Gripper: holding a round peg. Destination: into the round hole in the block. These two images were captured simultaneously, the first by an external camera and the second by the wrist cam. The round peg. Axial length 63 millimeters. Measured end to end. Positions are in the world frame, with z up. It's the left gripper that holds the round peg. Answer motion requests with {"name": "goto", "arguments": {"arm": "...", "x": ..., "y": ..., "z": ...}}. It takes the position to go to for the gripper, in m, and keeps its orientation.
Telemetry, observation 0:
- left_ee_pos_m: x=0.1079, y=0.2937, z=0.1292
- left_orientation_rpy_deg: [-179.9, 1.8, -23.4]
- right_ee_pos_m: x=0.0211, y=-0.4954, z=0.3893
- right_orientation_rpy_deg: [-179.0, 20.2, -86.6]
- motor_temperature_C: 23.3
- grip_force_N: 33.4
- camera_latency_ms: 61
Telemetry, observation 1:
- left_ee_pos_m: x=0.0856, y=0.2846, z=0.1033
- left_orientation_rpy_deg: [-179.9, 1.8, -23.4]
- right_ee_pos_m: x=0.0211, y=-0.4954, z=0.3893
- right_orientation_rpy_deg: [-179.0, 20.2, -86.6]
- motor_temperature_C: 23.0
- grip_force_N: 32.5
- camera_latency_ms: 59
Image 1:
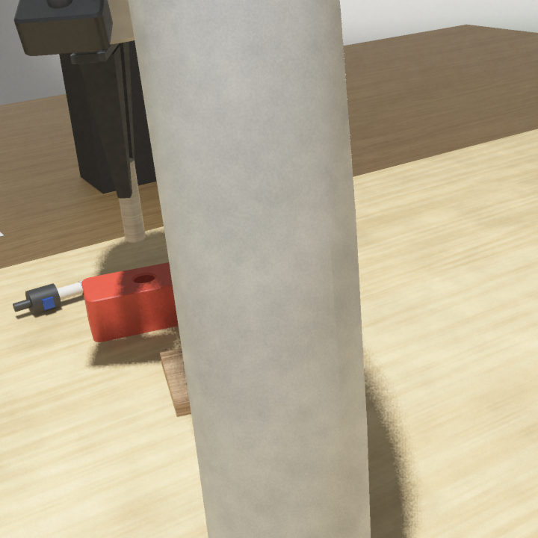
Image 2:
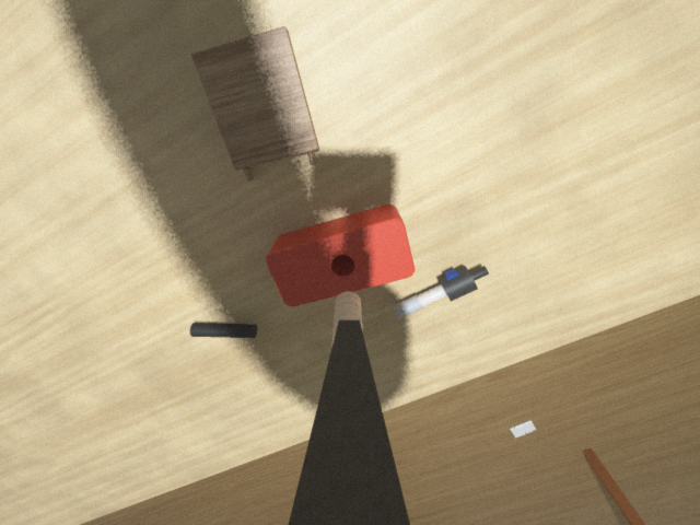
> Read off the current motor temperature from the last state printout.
23.0 C
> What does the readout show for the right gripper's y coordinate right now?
-0.4954
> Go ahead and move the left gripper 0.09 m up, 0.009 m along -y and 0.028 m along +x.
{"name": "goto", "arguments": {"arm": "left", "x": 0.1136, "y": 0.2756, "z": 0.1933}}
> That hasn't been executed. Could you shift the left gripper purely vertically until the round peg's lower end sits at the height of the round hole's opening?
{"name": "goto", "arguments": {"arm": "left", "x": 0.0856, "y": 0.2846, "z": 0.0736}}
